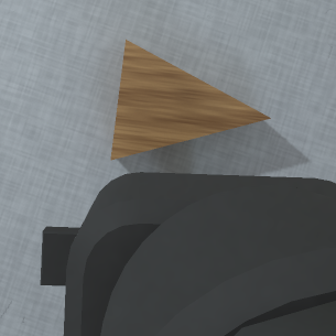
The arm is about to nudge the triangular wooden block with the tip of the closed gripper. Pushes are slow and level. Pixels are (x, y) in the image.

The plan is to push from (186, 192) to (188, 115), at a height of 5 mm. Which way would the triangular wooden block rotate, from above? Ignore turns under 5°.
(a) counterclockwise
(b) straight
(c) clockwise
a
